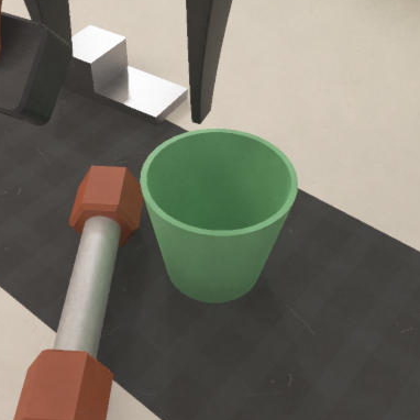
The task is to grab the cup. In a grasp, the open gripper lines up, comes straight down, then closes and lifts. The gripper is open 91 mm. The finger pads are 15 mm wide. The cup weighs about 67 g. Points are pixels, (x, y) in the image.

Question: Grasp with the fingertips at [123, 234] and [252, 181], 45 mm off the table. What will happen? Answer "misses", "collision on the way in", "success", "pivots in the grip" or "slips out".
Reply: collision on the way in
